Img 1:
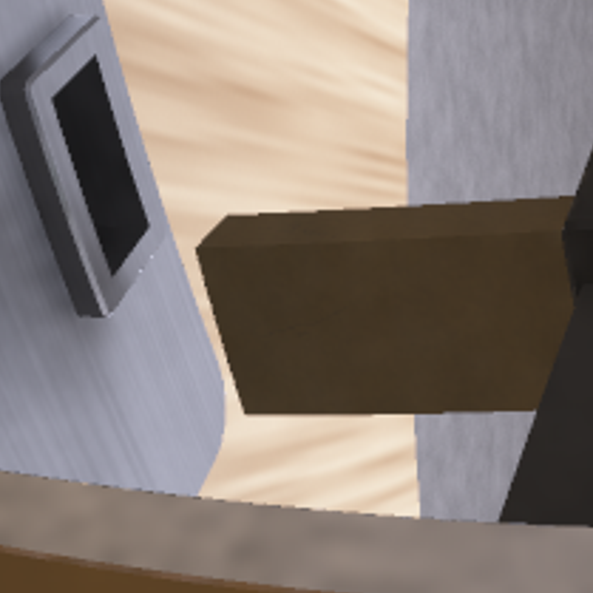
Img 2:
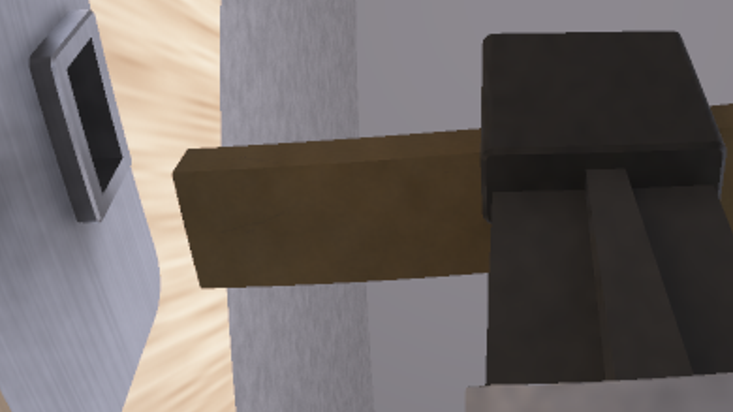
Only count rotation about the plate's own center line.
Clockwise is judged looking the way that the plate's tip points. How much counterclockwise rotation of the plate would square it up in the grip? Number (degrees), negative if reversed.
9

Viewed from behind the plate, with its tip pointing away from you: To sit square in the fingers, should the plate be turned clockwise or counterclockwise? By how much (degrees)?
Counterclockwise, 9°

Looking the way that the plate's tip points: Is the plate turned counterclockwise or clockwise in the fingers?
Clockwise
